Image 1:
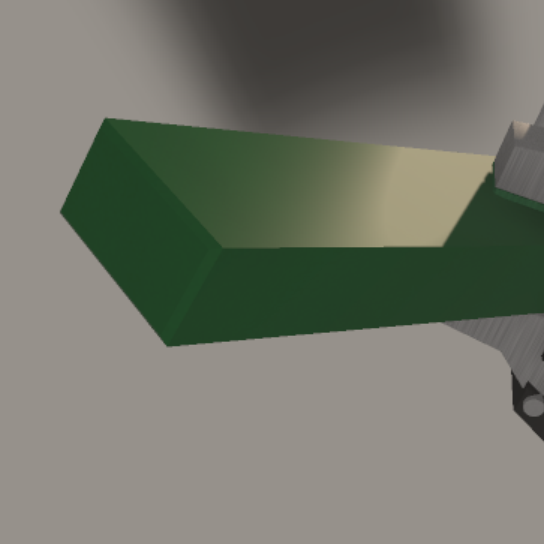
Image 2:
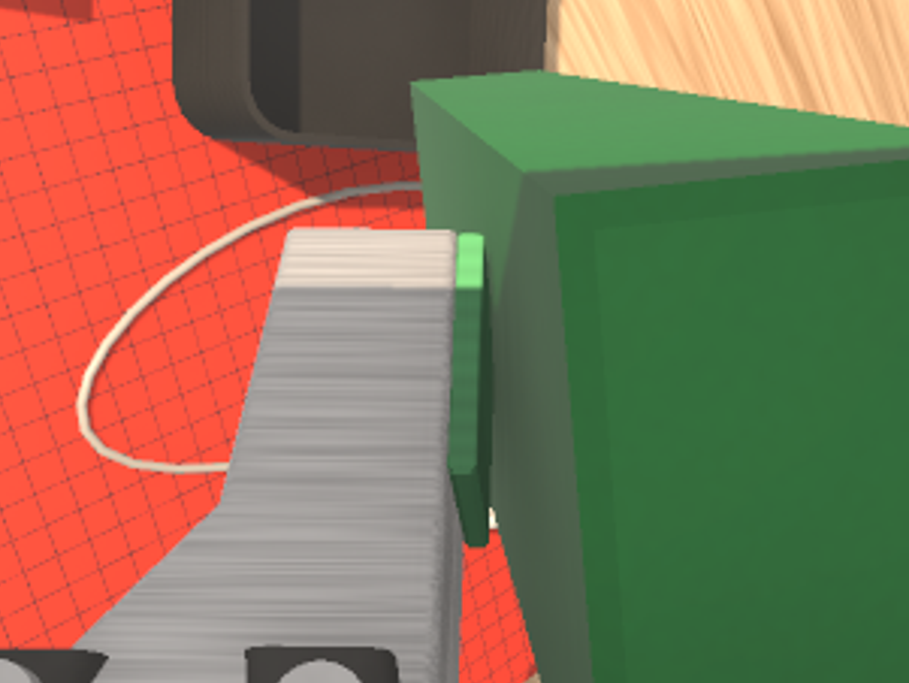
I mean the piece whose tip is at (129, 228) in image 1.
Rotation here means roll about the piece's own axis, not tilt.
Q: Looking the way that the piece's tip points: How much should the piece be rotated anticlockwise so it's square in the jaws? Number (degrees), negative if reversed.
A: -5
